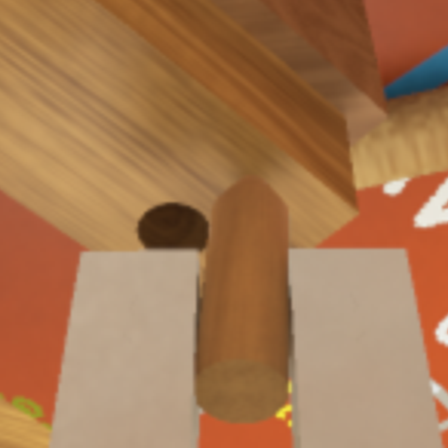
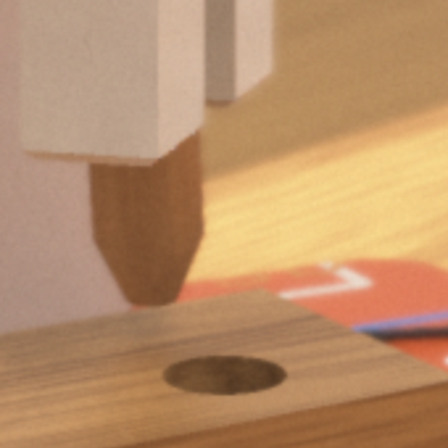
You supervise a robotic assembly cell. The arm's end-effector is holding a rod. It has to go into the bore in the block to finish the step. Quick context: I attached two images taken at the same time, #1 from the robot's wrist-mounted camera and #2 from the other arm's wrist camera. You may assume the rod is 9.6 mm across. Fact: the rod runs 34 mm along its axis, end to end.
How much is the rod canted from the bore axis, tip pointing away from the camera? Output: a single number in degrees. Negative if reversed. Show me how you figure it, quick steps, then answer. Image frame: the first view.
Tip at (251,189)
30 mm back along its center line: (242,362)
If it were straight, that would be at (250,366)
The difference has a component of 3.8 px closer to the camera
At about 6.62 px/mm, that's 3.8 / 6.62 = 0.6 mm
Its tail end leans asin(0.6 / 30) = 1° that way, so its tip points farther from the camera
Answer: 1
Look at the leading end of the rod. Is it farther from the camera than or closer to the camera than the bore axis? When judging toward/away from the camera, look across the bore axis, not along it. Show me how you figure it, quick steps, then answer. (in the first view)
The first view: tip at (251,189), bore at (173,232)
The second view: tip at (152,299), bore at (224,374)
Let g be the gap along the axis, d the offset away from the first view's camera, and s the offset to the right in the first view
s ≈ 9.8 mm
In the first view it looks -6.3 mm out along the axis: 0.64 g + 0.77 d - 0.05 s = -6.3
In the second view it looks 6.5 mm out along the axis: 0.95 g - 0.11 d + 0.3 s = 6.5
Solving: g = 2.6 mm, d = -9.7 mm
Answer: closer
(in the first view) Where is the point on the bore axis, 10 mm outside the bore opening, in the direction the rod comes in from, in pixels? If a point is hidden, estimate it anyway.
(168,282)
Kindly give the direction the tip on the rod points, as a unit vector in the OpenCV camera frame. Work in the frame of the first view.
[0.03, -0.68, 0.73]
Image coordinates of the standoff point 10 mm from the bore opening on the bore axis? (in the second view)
(222,255)
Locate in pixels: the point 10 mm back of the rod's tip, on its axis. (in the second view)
(146,186)
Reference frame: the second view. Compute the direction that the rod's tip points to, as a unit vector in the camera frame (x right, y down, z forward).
[0.08, 0.96, 0.27]
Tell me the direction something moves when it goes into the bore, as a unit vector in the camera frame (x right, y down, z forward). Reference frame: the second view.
[0.05, 0.97, 0.25]
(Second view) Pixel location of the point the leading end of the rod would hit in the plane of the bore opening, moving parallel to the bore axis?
(152,328)
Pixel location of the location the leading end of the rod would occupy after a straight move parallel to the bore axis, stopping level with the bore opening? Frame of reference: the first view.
(251,177)
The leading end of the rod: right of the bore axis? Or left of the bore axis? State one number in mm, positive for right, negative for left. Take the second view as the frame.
-5.8
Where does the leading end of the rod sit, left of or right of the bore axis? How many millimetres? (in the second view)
5.8 mm left
